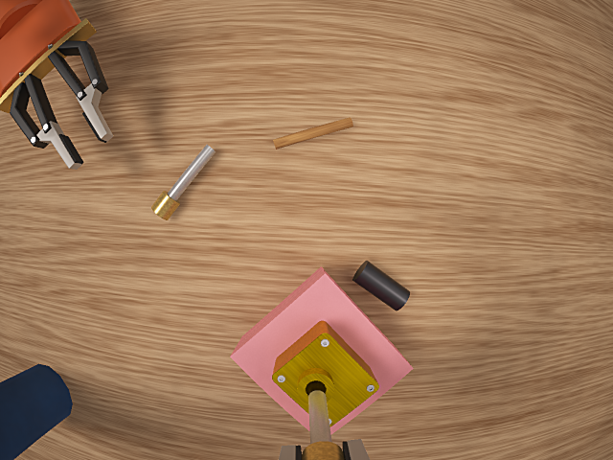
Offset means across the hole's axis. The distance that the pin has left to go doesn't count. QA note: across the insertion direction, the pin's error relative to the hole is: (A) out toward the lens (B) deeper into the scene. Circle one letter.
B

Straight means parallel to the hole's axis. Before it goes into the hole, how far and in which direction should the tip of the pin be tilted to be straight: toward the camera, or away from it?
4° away from the camera
